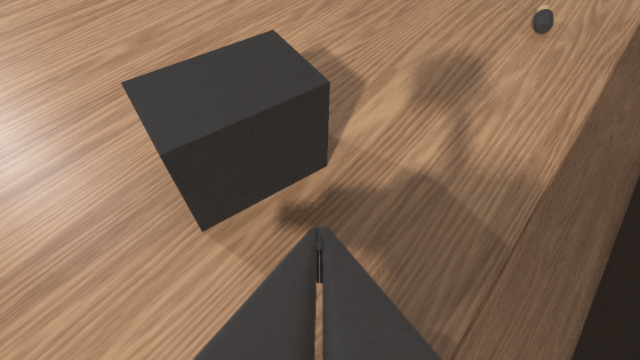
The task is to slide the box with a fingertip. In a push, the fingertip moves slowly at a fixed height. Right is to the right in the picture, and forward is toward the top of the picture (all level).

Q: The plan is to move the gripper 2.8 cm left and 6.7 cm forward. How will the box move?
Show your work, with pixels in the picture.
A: The push goes from (319, 242) to (270, 135).
In the picture, it goes mostly up.
The center of mass is at (238, 129).
The push's line passes right of the center of mass.
Pushing up, right of the center of mass, turns it counterclockwise.
Answer: It slides, and turns counterclockwise by about 15° (seen from above).
